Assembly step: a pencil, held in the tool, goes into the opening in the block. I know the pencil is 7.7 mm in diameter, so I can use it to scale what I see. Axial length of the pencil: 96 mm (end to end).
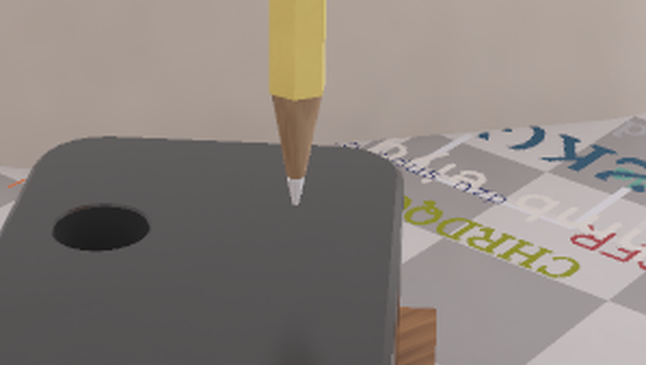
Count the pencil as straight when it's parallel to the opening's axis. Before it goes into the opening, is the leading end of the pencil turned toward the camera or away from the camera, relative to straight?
toward
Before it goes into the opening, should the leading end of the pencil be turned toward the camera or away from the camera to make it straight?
away
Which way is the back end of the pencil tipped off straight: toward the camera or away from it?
The back end is tipped away from the camera.
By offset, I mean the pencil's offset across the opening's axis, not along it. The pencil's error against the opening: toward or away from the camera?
Toward
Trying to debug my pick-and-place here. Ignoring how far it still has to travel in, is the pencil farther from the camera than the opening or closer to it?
Closer
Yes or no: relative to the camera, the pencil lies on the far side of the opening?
No
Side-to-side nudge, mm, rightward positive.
-25.4 mm
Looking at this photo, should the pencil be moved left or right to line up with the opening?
It should be moved left.
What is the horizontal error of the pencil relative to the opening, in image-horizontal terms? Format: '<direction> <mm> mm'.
right 25.4 mm
